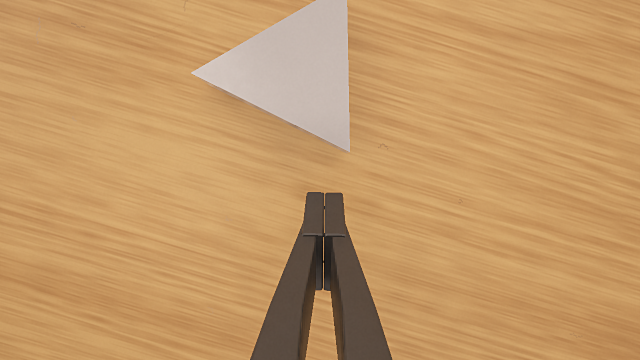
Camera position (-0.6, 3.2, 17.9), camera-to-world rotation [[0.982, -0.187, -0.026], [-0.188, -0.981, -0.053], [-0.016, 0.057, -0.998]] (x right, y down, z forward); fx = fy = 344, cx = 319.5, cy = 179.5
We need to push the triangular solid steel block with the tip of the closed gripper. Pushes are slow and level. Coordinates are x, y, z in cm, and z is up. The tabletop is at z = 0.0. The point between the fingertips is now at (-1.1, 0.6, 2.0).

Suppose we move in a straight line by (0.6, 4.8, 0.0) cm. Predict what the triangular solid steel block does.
It slides, and turns counterclockwise by about 25° (seen from above).
